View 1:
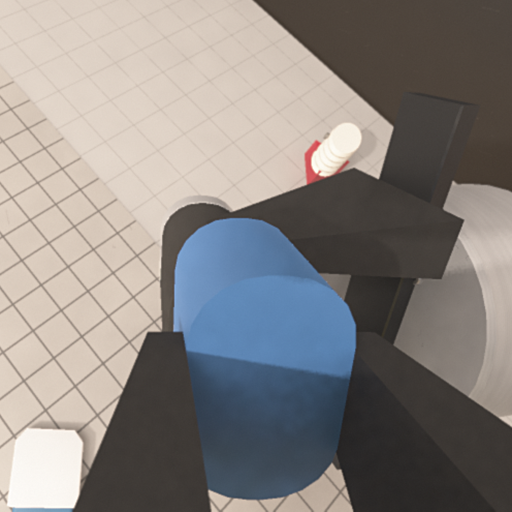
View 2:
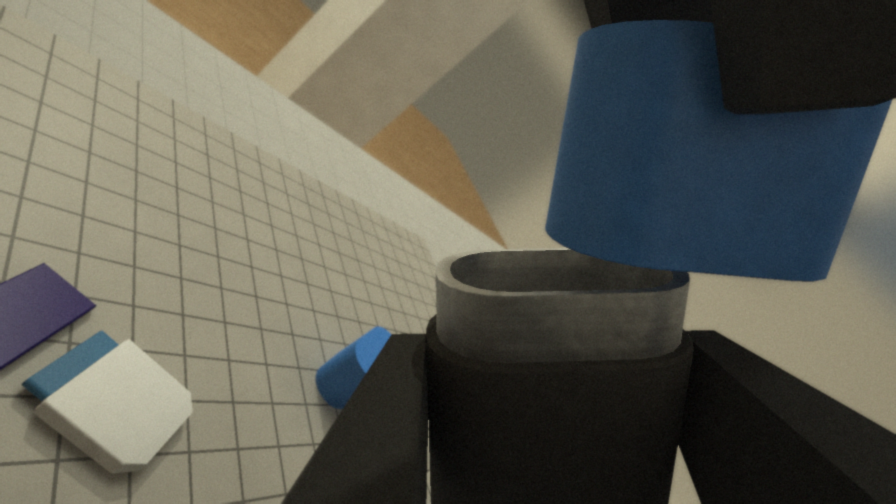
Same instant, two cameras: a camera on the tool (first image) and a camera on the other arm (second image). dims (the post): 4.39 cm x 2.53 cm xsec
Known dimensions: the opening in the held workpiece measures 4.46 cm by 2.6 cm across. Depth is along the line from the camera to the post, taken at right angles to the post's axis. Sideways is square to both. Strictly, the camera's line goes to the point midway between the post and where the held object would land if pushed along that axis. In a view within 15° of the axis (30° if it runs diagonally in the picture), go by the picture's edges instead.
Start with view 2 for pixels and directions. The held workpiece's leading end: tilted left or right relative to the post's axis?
Left
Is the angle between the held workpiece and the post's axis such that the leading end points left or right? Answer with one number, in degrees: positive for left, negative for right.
6
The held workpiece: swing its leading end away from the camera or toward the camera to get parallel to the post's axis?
Away
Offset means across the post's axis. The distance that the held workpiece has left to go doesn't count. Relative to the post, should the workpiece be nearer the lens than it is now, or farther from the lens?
Nearer
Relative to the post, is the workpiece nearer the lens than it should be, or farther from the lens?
Farther
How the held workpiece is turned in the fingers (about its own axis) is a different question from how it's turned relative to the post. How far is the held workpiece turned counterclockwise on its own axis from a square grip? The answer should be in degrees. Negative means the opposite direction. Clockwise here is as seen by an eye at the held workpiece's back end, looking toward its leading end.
0
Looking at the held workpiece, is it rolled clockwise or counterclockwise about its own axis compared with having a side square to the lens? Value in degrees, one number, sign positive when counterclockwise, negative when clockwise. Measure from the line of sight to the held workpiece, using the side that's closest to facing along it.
33
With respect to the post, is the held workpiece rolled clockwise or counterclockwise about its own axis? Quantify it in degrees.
1 deg counterclockwise
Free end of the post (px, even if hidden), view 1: (221, 370)
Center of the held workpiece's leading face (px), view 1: (232, 311)
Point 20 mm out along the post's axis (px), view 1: (233, 430)
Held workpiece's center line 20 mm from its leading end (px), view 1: (249, 357)
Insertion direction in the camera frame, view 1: [0.01, -0.46, 0.89]
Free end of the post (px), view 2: (557, 267)
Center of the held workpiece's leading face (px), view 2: (676, 249)
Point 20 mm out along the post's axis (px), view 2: (564, 154)
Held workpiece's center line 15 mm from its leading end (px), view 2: (698, 165)
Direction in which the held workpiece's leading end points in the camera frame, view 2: [-0.11, 0.95, 0.28]
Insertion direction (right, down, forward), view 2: [0.01, 0.96, 0.29]
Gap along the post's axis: 3 mm
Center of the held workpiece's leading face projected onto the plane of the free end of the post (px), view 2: (673, 265)
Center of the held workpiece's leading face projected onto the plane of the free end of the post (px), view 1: (230, 304)
